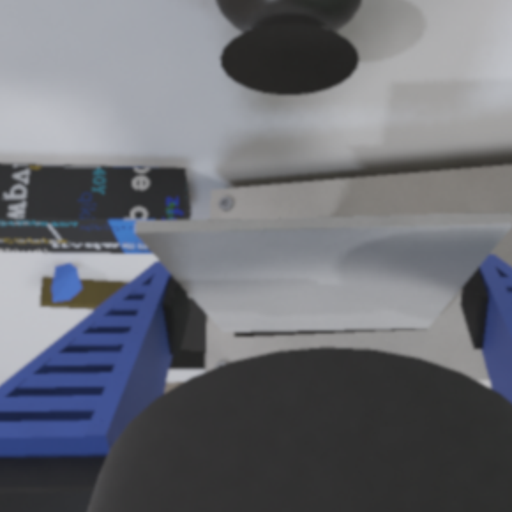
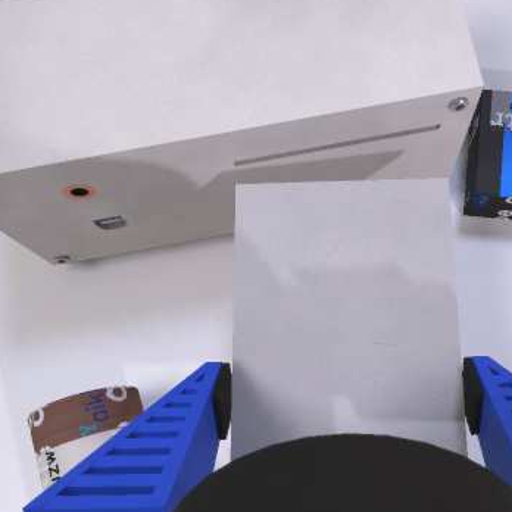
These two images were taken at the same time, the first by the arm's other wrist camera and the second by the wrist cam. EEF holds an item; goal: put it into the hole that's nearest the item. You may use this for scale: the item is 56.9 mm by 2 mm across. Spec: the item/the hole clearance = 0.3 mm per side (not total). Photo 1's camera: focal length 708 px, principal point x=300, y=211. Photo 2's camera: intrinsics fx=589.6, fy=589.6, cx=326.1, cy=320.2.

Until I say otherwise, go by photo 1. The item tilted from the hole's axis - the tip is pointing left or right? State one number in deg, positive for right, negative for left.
-9
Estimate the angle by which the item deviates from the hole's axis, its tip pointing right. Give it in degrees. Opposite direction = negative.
-9
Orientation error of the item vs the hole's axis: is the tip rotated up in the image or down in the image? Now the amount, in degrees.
0°
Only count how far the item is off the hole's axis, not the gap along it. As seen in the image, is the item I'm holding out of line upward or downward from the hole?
downward
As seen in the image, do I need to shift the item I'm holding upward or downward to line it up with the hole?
upward
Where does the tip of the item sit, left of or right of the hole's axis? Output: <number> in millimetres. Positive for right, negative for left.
0.9
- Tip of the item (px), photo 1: x=325, y=326
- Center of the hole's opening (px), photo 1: x=328, y=329
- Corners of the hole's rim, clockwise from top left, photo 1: x=234, y=329, x=426, y=320, x=427, y=329, x=234, y=337
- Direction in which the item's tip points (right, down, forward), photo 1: [0.04, 0.32, 0.95]
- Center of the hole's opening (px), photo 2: x=337, y=145
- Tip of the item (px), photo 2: x=341, y=182
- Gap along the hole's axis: 11.5 mm
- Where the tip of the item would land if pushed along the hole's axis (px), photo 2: x=334, y=144
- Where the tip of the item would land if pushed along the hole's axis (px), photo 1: x=331, y=332
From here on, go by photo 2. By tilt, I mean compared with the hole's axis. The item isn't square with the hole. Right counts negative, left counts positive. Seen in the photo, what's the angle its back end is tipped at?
9°
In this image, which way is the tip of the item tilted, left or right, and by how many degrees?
Right, 9 degrees
